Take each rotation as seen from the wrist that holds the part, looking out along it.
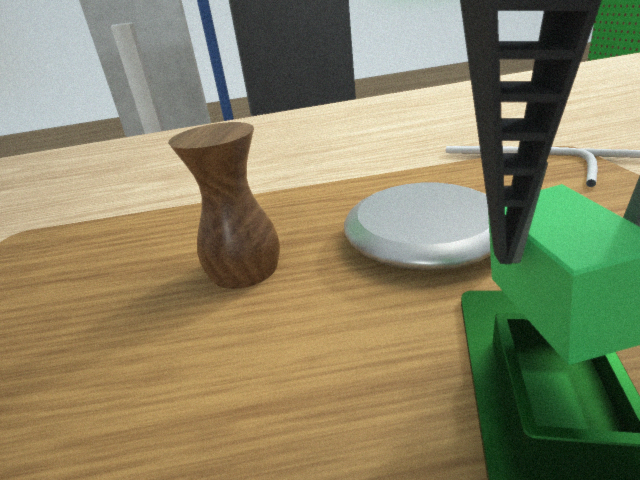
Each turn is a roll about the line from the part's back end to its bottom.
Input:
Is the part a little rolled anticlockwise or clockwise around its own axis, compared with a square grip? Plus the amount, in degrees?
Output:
Anticlockwise, 7 degrees
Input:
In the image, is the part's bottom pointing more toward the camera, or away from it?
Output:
Away
